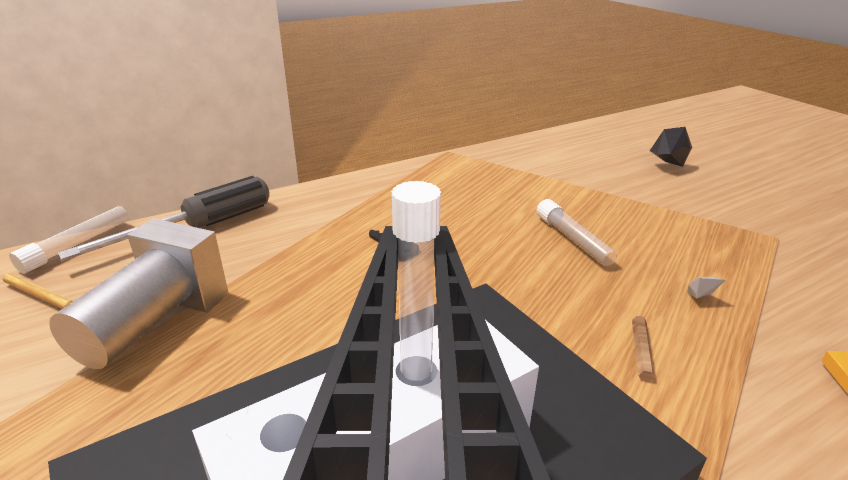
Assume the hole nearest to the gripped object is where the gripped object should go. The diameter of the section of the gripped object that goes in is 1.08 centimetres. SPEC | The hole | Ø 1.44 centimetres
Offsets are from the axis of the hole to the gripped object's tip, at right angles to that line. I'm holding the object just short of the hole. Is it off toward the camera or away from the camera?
It's off toward the camera.
